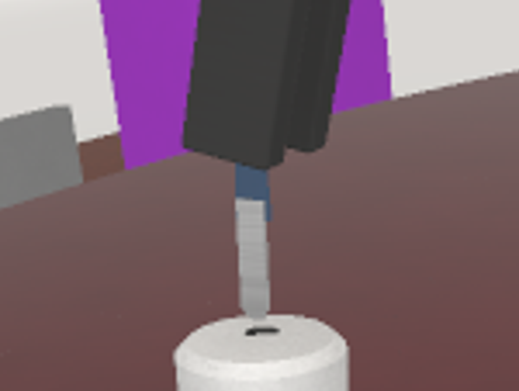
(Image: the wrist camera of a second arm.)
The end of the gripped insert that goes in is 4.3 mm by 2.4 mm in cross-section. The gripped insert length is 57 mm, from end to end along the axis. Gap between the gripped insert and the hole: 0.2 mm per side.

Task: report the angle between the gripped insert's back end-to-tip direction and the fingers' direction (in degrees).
13 degrees
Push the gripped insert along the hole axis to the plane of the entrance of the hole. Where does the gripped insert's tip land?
x=259, y=327
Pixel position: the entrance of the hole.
x=261, y=330
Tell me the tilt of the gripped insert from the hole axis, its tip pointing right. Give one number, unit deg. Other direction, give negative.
-1
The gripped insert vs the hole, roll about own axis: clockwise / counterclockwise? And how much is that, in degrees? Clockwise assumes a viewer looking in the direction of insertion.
Can't tell exactly from this view: somewhere between 53 degrees clockwise and 1 degree counterclockwise. A closer look or another angle would help.
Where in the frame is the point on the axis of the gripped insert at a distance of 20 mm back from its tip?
x=251, y=179
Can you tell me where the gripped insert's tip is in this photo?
x=258, y=318
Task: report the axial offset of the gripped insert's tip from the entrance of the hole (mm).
1.4 mm
